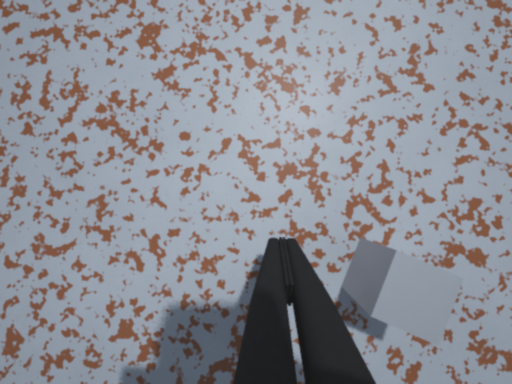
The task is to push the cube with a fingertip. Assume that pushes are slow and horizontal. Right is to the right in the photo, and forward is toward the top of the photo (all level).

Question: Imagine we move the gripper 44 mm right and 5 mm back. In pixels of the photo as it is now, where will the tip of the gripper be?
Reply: (385, 257)

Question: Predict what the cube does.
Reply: It slides, and turns clockwise by about 15° (seen from above).

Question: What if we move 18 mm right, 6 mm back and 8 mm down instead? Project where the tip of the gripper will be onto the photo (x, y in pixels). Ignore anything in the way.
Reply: (318, 255)

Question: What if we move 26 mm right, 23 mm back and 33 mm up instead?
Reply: (400, 367)

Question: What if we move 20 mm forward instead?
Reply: (281, 200)

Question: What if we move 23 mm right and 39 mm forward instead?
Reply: (334, 156)
